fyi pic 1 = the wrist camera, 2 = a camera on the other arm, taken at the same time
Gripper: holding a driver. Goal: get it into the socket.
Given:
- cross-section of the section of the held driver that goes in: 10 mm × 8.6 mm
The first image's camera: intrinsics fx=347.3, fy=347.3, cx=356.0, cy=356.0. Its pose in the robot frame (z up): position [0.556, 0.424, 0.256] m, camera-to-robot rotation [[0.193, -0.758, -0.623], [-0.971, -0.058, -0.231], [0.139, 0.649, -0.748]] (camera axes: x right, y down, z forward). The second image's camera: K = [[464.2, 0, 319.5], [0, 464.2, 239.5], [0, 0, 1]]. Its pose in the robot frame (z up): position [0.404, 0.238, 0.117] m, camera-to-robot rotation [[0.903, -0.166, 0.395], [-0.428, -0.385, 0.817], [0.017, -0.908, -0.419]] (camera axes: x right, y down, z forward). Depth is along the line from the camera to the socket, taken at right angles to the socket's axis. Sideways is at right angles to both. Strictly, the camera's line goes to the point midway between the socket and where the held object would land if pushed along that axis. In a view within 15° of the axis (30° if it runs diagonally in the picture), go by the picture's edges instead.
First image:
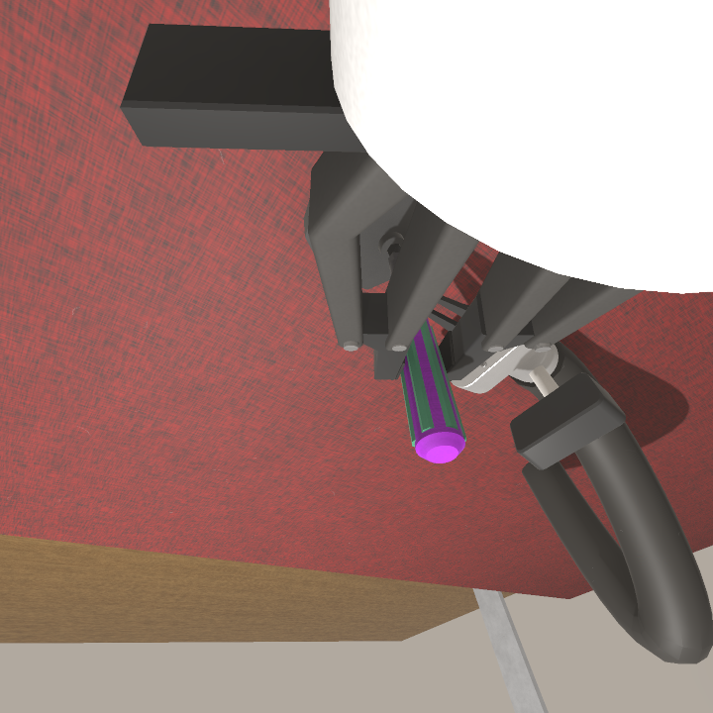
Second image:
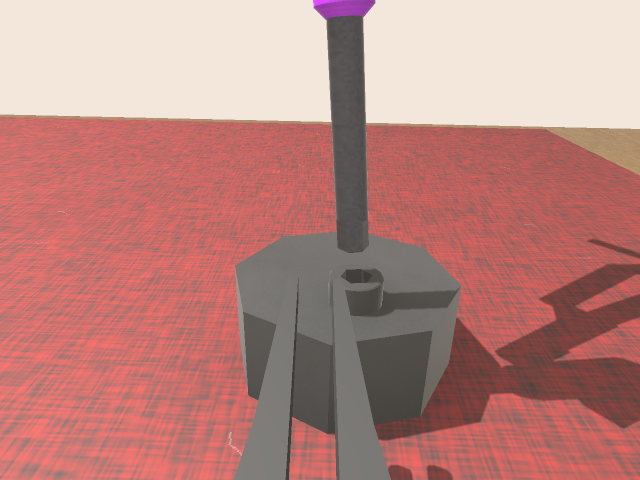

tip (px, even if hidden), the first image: (395, 258)
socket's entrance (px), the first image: (394, 250)
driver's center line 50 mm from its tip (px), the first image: (405, 300)
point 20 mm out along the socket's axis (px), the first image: (401, 264)
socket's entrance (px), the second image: (356, 275)
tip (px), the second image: (353, 248)
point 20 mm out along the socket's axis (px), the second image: (359, 218)
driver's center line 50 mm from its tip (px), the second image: (347, 81)
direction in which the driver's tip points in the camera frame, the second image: [0.06, 0.94, 0.33]
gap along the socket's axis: 9.6 mm
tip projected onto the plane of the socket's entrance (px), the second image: (351, 275)
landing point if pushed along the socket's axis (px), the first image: (392, 251)

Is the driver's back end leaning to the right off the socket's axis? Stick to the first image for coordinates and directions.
no

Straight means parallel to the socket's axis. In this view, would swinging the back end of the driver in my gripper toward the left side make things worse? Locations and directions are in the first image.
Yes

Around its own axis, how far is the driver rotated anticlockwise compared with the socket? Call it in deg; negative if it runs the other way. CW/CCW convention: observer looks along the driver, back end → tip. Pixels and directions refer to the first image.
-1

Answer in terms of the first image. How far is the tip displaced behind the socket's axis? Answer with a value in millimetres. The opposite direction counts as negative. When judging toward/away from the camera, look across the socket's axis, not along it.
0.1

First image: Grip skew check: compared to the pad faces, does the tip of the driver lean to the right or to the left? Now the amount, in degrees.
0 degrees
